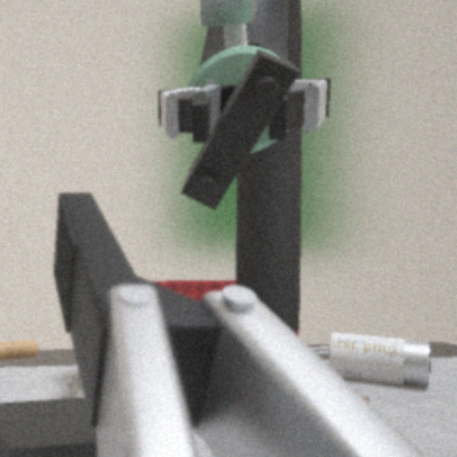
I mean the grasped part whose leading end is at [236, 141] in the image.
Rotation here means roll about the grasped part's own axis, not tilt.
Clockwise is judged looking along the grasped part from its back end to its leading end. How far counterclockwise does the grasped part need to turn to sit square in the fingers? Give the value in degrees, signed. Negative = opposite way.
-29
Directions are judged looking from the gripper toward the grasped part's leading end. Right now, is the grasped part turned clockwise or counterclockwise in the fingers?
Counterclockwise
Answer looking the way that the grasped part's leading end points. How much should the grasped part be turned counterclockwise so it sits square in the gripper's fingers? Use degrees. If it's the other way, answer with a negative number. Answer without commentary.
-29
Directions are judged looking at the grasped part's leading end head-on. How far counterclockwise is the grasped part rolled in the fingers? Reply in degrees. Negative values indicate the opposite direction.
-29
